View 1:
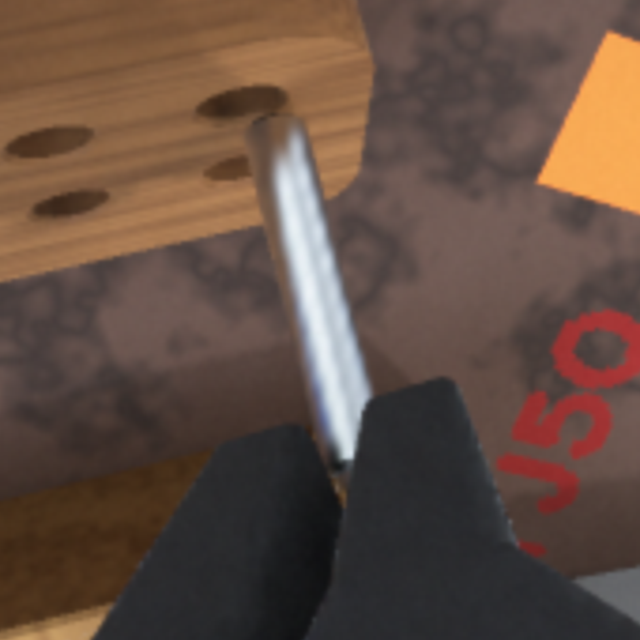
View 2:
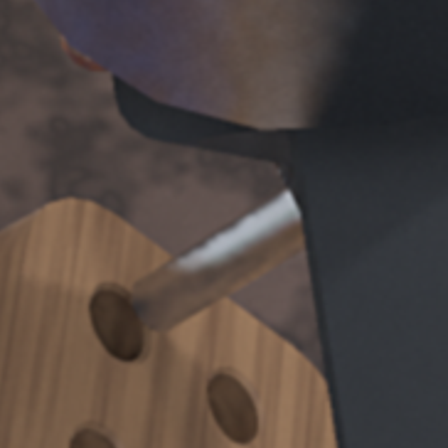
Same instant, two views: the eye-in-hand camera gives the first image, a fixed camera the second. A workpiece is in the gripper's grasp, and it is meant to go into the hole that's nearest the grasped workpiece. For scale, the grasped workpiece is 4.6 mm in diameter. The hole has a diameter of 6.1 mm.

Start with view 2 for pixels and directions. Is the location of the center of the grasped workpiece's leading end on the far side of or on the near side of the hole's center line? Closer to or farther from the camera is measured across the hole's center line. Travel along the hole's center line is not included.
far side

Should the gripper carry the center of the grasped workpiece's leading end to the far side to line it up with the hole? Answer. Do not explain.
no

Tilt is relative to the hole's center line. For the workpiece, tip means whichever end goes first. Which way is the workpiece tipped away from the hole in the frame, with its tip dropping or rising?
dropping

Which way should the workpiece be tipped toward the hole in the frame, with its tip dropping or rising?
rising

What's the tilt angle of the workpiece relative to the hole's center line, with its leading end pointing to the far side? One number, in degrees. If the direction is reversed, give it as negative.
4
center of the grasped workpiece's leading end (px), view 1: (273, 124)
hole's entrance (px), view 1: (240, 106)
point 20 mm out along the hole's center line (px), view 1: (309, 378)
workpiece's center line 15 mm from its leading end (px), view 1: (321, 319)
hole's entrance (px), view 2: (120, 323)
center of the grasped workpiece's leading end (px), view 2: (149, 307)
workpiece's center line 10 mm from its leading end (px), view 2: (237, 254)
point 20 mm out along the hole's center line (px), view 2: (316, 222)
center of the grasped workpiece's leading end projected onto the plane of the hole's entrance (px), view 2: (138, 313)
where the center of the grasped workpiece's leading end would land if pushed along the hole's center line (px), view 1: (269, 109)

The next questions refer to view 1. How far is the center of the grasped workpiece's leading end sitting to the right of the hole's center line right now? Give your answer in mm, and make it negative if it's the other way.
2

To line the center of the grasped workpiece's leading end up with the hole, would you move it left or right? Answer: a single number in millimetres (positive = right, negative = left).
-2
